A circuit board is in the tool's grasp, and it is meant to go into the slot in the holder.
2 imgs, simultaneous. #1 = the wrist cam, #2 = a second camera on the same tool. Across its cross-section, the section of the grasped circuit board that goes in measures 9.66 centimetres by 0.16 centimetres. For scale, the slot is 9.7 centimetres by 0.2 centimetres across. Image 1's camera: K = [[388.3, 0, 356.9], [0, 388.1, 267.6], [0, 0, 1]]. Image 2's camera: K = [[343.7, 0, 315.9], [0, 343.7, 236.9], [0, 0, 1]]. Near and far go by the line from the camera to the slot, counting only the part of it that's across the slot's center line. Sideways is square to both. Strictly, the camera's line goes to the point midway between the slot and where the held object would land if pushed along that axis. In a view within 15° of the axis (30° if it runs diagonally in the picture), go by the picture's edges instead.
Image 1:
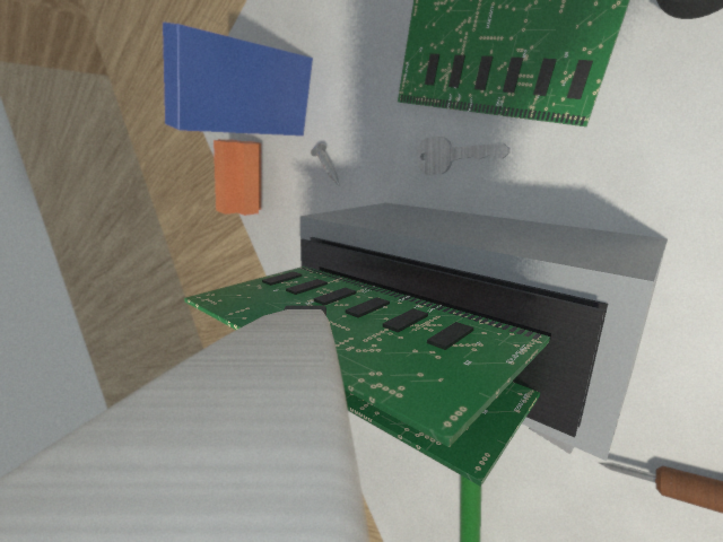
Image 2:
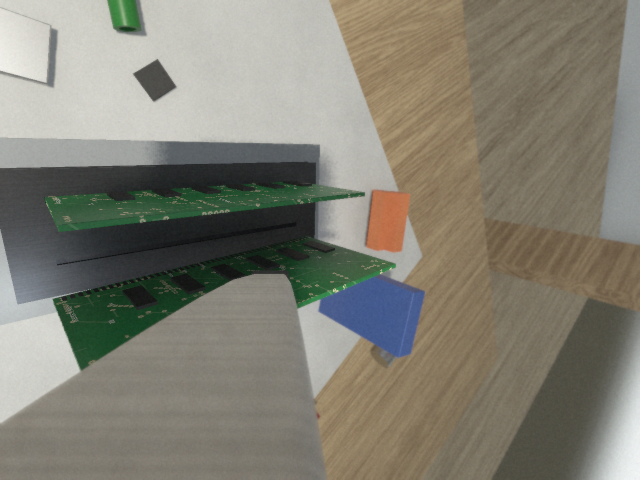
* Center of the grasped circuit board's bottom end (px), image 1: (397, 295)
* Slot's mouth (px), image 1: (411, 295)
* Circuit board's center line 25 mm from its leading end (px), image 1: (345, 317)
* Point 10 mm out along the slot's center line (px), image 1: (396, 303)
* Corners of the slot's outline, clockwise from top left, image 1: (322, 267), (543, 331), (542, 337), (322, 271)
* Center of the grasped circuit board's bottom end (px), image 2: (209, 261)
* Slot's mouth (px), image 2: (202, 239)
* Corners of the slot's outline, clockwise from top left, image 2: (63, 258), (293, 222), (293, 226), (64, 264)
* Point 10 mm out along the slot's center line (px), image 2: (212, 244)
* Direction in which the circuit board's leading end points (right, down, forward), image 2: [-0.68, -0.21, 0.71]
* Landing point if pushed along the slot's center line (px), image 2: (195, 252)
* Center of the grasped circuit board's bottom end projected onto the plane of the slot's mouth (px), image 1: (419, 284)

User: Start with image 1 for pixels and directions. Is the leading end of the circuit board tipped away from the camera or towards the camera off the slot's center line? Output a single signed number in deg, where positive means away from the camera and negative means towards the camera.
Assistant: -2

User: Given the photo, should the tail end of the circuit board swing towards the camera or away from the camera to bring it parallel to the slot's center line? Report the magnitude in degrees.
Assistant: Towards, 2°

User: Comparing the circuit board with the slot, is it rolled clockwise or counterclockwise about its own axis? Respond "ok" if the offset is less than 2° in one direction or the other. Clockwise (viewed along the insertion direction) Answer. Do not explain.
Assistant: ok

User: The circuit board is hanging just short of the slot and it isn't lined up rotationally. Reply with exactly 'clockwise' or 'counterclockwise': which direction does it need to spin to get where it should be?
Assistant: clockwise

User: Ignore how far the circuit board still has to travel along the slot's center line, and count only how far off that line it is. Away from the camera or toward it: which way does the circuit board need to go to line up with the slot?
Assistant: away

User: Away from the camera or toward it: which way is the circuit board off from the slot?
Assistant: toward

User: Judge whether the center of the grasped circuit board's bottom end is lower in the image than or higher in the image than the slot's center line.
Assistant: Higher

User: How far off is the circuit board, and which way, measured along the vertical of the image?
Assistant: 2.3 mm toward the top

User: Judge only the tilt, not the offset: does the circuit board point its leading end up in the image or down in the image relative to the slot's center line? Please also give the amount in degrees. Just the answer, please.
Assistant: Down, 1°

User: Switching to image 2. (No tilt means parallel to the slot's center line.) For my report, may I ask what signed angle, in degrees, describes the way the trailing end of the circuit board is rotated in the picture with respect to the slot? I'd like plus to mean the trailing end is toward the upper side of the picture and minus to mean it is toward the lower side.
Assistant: +2°

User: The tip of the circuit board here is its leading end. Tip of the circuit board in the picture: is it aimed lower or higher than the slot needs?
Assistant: lower
